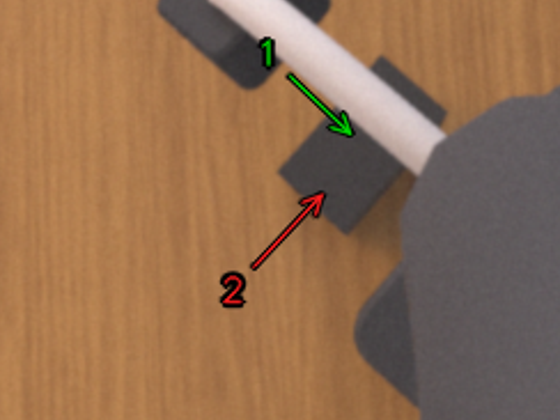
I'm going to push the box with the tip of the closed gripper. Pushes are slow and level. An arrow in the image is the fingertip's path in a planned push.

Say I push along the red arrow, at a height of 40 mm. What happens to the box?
It slides along with almost no turn.
